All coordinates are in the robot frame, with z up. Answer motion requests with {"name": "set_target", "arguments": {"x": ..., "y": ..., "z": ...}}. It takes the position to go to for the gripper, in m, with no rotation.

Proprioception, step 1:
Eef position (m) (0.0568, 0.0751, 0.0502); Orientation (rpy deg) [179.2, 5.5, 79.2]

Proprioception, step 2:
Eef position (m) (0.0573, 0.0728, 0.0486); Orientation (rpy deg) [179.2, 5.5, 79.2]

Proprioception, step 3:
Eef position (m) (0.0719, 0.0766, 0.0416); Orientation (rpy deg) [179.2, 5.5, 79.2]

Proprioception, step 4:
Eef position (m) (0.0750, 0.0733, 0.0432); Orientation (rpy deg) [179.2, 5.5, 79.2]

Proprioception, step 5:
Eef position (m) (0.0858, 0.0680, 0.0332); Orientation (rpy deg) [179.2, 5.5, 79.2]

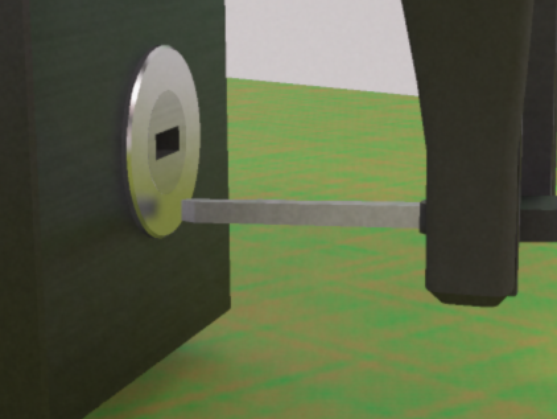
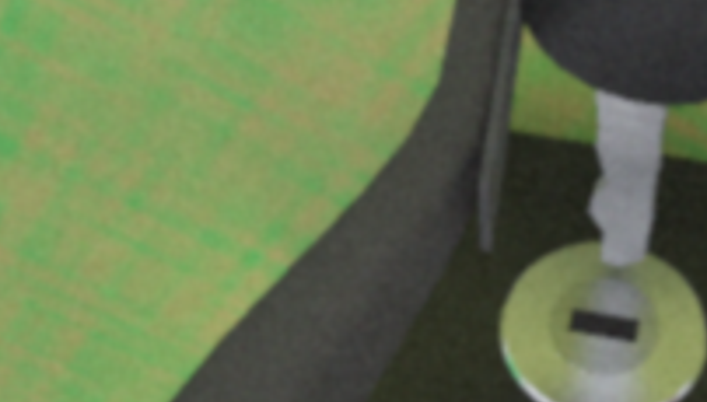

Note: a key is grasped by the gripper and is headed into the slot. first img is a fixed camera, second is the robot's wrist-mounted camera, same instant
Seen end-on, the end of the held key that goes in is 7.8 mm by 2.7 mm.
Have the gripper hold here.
{"name": "set_target", "arguments": {"x": 0.0858, "y": 0.0680, "z": 0.0332}}

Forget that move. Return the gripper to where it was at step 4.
{"name": "set_target", "arguments": {"x": 0.0750, "y": 0.0733, "z": 0.0432}}
